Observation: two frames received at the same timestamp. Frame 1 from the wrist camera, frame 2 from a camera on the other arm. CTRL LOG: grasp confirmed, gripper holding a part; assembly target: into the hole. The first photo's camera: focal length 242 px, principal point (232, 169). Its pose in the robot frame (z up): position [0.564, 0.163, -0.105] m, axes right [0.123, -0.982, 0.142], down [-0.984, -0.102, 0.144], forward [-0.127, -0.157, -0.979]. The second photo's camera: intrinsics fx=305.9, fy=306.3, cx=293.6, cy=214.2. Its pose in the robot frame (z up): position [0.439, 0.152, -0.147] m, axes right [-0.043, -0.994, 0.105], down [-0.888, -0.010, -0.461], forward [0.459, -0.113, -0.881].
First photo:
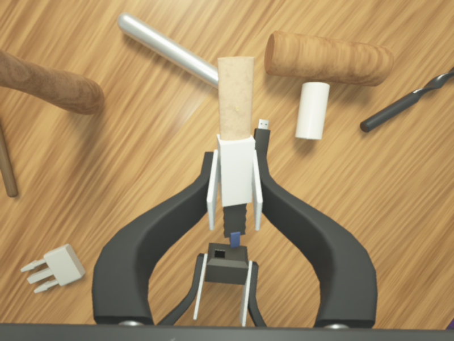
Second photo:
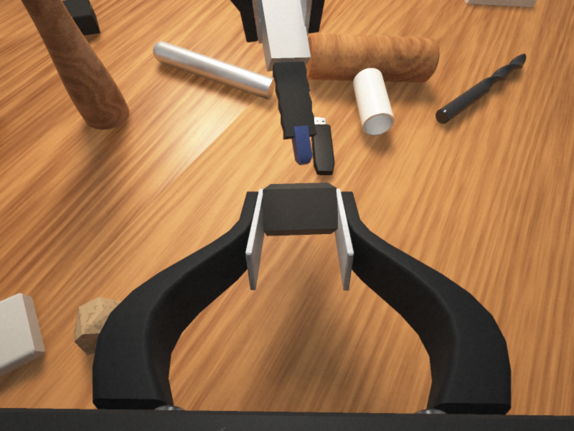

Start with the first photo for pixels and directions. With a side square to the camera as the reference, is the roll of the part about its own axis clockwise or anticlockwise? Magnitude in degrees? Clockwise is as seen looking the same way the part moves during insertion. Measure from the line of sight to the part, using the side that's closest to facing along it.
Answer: Unclear from this view: probably between 0.0° and 37.0° anticlockwise. I'd look again from closer, or from another side.

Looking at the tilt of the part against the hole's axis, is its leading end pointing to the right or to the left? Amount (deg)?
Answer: 6.5° right

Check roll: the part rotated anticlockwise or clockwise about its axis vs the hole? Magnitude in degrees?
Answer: Unclear from this view: probably between 5.0° clockwise and 31.0° anticlockwise. I'd look again from closer, or from another side.

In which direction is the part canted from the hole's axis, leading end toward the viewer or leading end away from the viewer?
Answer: away

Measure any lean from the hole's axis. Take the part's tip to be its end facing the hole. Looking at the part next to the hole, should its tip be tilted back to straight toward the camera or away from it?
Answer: Its tip should be tilted back toward the camera.

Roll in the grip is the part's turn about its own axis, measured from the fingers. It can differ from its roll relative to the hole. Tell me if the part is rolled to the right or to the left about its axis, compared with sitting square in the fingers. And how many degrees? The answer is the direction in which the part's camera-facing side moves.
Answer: Can't tell exactly from this view: probably between 14.0° left and 23.0° right. A closer look or another angle would help.
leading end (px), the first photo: (234, 245)
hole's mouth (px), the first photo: (219, 253)
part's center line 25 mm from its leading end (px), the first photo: (234, 213)
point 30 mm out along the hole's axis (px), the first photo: (226, 211)
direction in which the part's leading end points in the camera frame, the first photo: [0.00, 0.82, 0.57]
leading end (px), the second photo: (304, 163)
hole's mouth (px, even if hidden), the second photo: (284, 186)
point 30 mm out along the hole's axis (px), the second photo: (281, 107)
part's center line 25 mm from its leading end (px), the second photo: (293, 93)
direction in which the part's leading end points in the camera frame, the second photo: [0.16, 0.99, 0.01]
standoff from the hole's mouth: 8.0 mm
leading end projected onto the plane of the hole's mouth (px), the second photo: (305, 185)
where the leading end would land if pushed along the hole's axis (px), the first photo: (232, 255)

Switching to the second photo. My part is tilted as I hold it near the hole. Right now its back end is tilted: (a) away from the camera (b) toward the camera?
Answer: b
